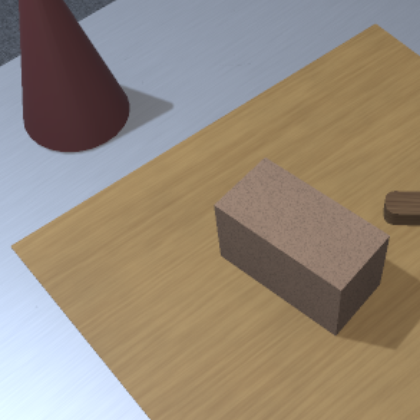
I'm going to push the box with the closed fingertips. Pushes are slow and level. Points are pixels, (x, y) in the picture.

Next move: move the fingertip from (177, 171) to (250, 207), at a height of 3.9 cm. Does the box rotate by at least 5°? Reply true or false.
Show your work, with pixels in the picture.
In the picture, it goes mostly right.
The center of mass is at (300, 246). Projected to the push's height, it's at (300, 233).
The push's line passes through the center of mass.
Pushing right, through the center of mass, slides it with almost no turn.
Answer: false
